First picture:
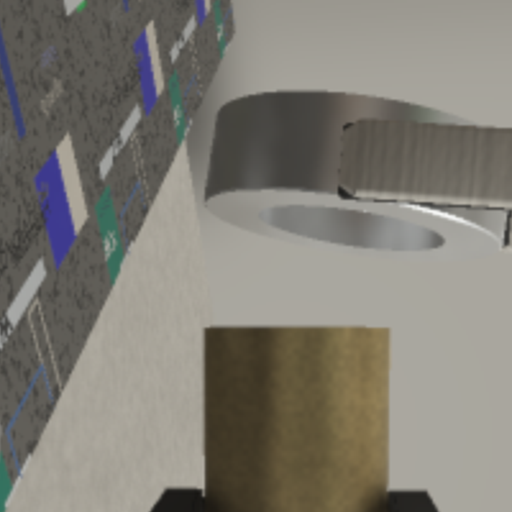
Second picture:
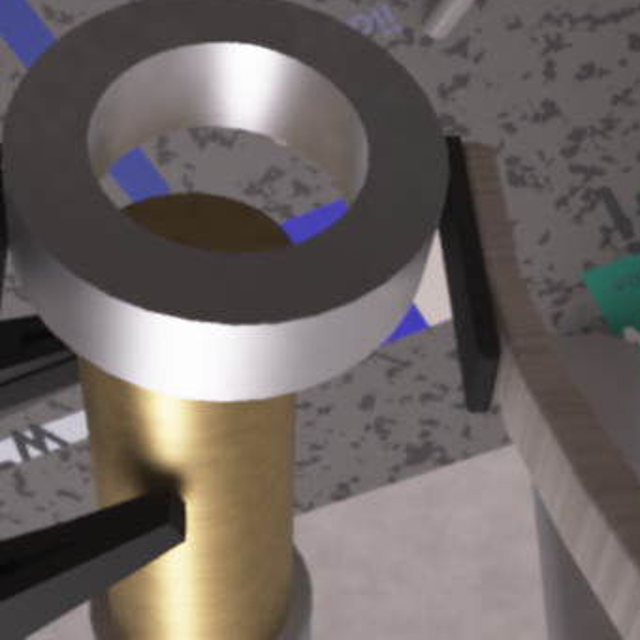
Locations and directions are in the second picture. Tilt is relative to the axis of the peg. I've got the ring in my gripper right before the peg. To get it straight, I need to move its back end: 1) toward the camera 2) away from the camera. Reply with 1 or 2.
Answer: 2
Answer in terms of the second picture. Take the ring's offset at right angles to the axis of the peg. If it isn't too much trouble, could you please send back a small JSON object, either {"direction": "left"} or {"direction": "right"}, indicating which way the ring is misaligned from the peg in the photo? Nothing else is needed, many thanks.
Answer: {"direction": "right"}
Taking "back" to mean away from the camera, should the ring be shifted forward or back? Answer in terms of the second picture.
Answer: back
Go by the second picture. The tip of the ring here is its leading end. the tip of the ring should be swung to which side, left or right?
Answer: right
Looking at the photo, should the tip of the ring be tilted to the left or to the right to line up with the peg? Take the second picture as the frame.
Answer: To the right.
